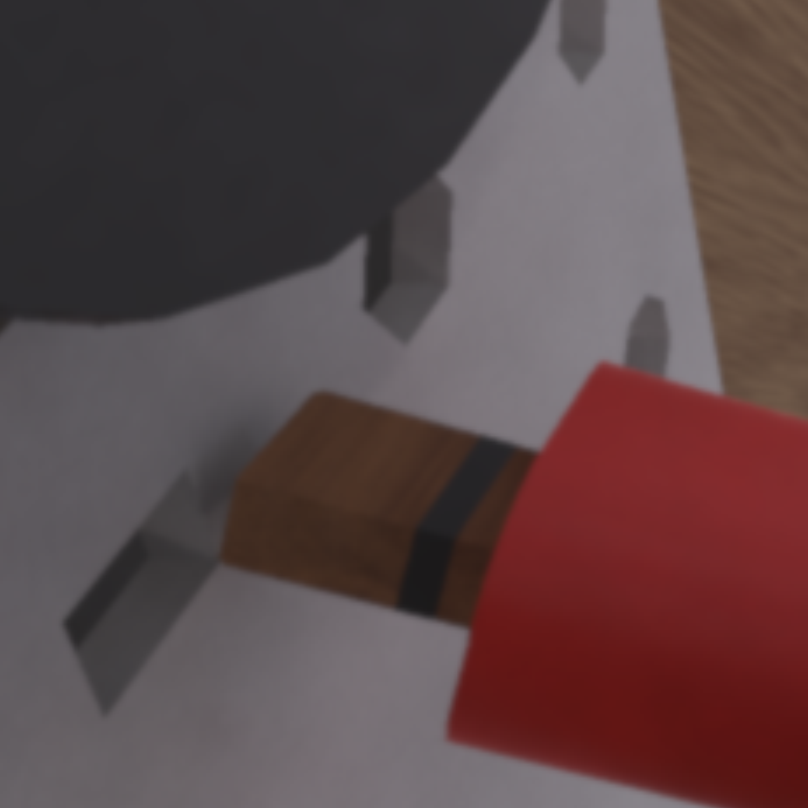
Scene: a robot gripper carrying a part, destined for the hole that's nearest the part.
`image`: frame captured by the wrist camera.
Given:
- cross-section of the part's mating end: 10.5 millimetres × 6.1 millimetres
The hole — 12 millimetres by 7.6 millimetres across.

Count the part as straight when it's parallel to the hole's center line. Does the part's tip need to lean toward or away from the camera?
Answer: It needs to lean away from the camera.
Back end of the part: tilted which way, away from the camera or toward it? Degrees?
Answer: Away from the camera, 14°
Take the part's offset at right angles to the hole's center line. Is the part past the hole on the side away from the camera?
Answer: Yes
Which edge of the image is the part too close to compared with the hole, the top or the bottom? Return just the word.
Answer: top
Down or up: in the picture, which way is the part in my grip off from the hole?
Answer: up
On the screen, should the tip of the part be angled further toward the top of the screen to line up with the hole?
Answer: No
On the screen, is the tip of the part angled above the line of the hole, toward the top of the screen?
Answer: Yes
